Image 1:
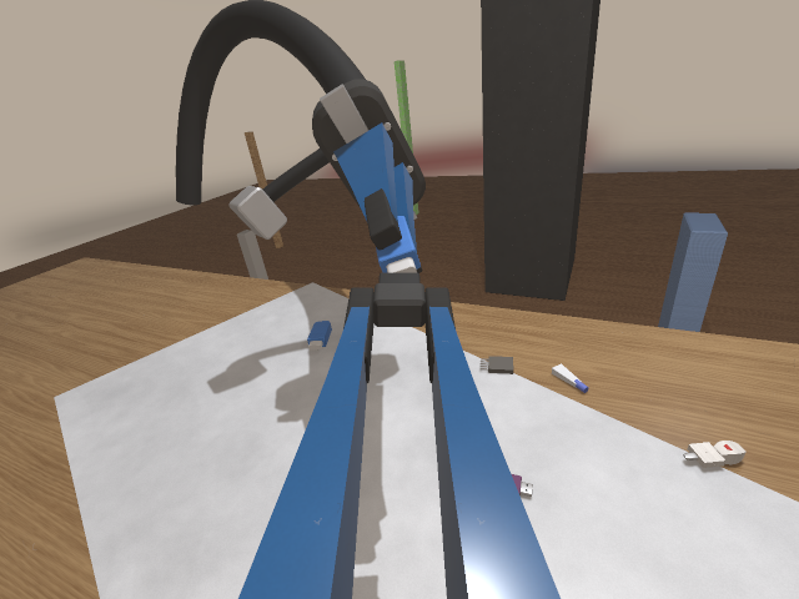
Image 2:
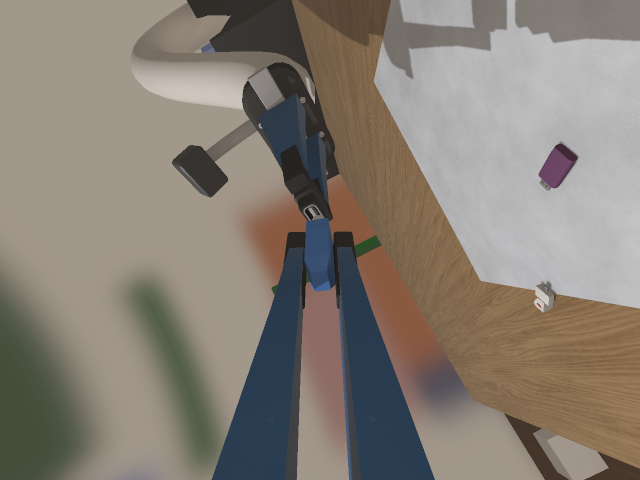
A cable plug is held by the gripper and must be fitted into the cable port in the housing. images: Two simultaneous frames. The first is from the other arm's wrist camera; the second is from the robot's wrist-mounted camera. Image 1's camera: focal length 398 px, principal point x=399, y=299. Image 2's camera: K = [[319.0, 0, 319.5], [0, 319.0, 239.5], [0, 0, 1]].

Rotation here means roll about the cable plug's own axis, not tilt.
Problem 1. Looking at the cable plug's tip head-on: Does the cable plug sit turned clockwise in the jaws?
Yes

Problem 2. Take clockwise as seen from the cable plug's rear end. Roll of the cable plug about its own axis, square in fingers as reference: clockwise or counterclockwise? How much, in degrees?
10° counterclockwise

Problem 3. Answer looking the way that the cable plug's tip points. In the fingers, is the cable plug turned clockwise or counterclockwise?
Counterclockwise
